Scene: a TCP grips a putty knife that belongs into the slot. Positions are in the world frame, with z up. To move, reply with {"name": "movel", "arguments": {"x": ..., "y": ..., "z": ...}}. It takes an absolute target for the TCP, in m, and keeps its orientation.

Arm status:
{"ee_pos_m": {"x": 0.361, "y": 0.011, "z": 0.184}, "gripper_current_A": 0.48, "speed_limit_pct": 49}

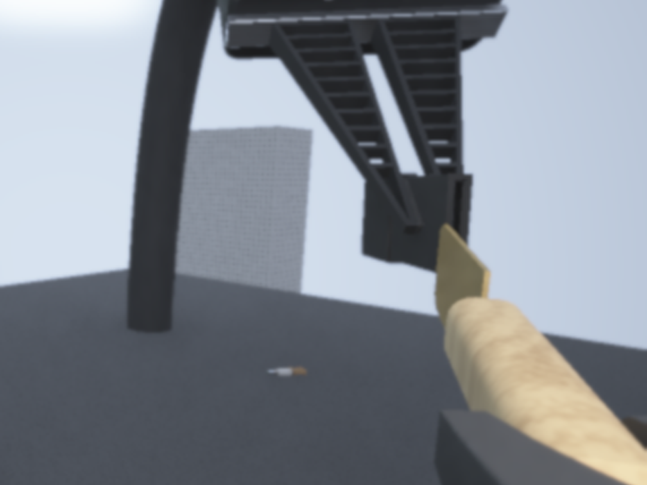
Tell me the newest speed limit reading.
49%
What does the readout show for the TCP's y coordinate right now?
0.011
